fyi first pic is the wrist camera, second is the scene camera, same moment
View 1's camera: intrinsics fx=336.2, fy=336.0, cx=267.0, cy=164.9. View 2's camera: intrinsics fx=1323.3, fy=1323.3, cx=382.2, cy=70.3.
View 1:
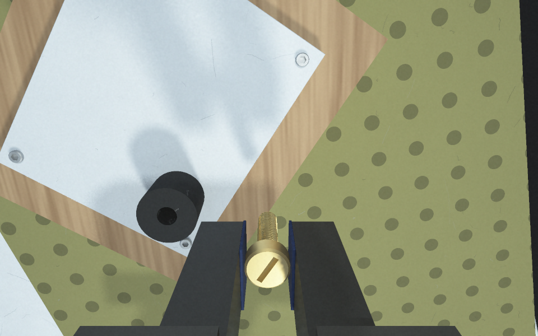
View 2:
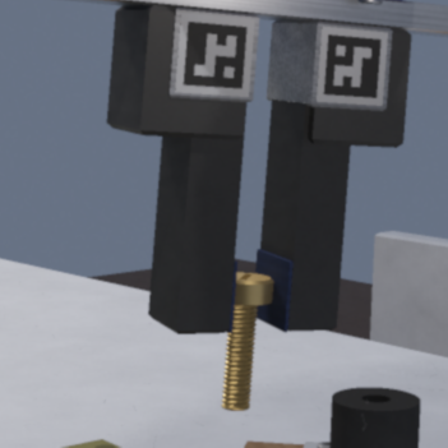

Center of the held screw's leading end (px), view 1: (267, 219)
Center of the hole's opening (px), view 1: (166, 216)
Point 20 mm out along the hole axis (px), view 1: (147, 250)
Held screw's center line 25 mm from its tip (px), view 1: (267, 266)
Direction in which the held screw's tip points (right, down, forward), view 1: [0.00, -0.31, 0.95]
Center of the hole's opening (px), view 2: (376, 398)
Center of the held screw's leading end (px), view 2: (235, 407)
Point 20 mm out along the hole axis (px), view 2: (380, 305)
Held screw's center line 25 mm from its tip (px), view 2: (245, 284)
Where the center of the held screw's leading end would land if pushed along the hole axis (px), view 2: (235, 410)
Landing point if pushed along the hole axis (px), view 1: (267, 218)

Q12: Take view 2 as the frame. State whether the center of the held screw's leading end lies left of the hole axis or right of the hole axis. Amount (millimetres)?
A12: Left, 29.2 mm

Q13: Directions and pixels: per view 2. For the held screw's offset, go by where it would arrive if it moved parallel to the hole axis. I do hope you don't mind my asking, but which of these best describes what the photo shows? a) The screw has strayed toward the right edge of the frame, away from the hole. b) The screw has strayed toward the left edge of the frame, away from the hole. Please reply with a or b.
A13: b

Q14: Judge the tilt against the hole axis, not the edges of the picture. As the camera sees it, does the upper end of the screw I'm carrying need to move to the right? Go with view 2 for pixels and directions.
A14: No

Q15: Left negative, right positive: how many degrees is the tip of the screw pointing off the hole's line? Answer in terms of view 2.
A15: -2°

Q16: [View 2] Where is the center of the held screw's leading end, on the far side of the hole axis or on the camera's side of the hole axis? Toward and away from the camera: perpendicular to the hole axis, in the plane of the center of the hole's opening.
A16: Camera's side

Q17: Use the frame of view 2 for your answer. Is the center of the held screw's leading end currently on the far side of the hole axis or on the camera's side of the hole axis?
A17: Camera's side

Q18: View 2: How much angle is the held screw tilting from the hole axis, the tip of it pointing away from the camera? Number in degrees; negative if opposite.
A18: -1
